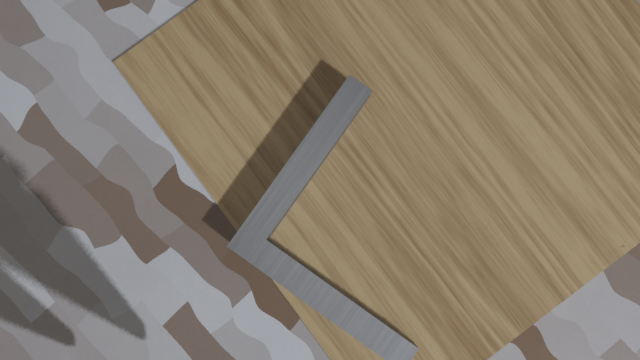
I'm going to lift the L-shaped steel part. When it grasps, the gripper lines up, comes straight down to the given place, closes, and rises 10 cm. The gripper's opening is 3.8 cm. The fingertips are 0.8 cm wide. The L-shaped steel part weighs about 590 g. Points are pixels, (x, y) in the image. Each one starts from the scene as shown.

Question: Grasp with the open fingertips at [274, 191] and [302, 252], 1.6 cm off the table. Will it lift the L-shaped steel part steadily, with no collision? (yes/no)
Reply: no

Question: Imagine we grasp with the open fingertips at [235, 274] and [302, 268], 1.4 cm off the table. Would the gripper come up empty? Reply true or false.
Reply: true

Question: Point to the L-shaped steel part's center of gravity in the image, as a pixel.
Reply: [315, 231]
